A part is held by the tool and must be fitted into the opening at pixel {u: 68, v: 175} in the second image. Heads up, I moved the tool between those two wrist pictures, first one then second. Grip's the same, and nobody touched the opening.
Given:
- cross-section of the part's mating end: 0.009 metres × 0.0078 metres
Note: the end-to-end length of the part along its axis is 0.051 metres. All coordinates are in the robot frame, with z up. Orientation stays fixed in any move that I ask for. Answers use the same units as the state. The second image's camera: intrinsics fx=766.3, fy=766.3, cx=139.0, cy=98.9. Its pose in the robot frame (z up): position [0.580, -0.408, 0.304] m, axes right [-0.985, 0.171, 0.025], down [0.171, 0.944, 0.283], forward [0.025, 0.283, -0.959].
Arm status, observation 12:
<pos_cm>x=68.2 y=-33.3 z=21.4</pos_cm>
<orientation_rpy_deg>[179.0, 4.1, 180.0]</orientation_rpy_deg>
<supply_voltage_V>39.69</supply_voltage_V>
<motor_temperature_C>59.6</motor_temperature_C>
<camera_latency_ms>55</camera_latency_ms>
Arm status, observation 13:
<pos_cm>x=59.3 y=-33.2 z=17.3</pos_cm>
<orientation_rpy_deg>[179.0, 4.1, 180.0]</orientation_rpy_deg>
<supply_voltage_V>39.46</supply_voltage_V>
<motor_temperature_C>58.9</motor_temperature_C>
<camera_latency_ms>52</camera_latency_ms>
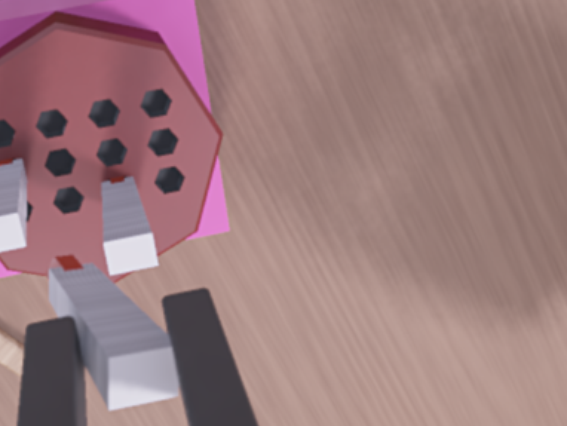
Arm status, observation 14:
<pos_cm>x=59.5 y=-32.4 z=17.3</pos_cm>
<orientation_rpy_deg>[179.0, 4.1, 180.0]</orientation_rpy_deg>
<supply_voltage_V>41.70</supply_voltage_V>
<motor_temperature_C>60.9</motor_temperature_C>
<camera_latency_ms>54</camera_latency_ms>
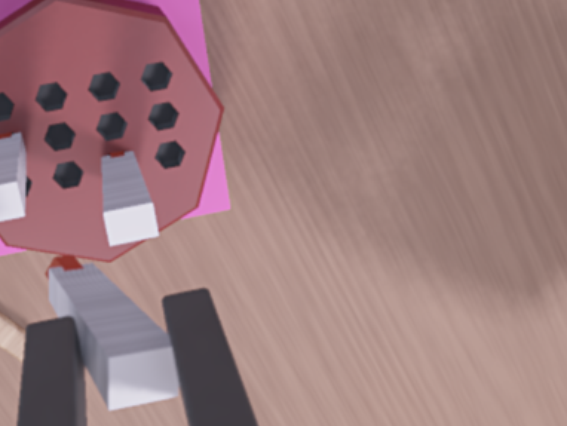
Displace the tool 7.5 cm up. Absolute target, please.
x=59.5 y=-32.4 z=24.8
